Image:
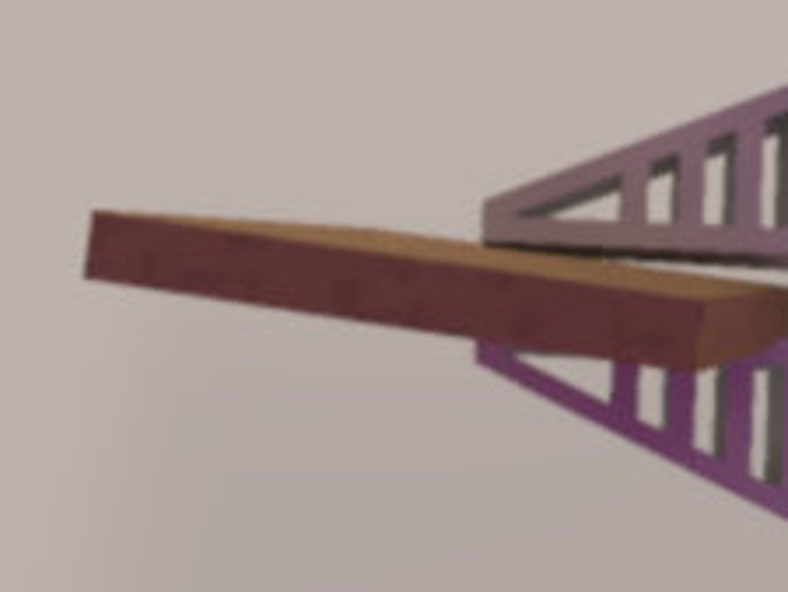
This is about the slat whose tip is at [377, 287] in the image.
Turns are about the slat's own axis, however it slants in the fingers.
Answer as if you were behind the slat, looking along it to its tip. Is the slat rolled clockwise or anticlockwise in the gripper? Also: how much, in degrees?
6 degrees anticlockwise
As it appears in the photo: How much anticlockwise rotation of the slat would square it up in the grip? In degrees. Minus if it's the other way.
6
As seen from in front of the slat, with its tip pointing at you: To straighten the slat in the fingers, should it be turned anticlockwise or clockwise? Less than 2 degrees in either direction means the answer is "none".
Anticlockwise
